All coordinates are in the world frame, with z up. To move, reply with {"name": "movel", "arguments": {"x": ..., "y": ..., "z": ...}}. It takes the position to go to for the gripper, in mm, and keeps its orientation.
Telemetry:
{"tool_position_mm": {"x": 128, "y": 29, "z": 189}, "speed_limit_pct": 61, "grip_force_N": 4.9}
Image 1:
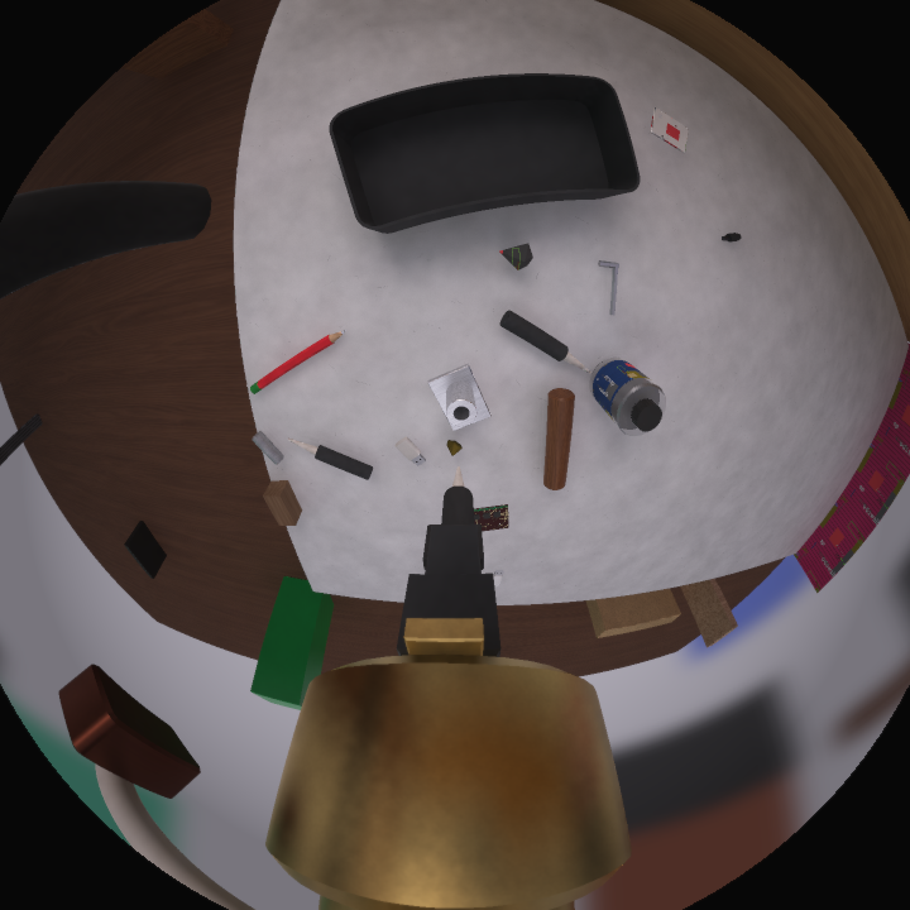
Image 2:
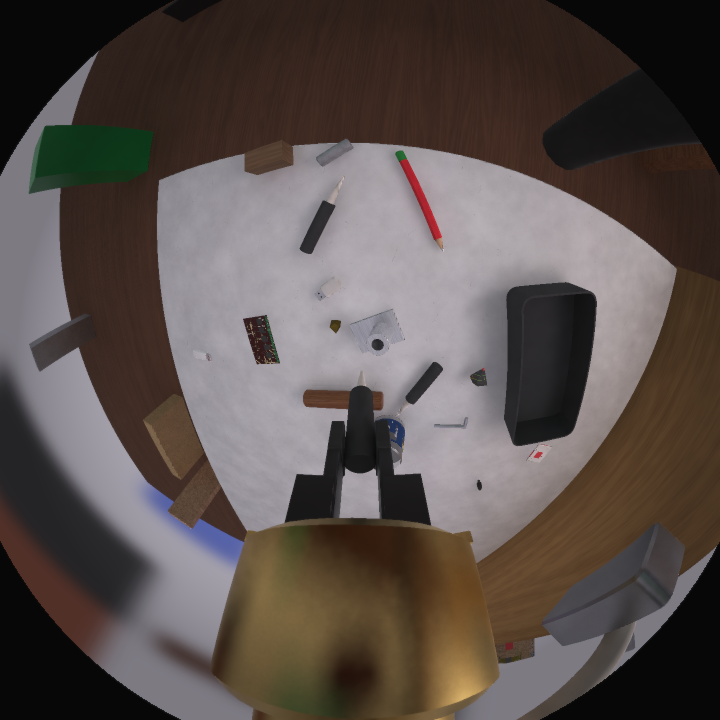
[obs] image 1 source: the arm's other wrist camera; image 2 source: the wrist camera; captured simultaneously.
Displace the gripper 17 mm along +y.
{"name": "movel", "arguments": {"x": 128, "y": 46, "z": 189}}
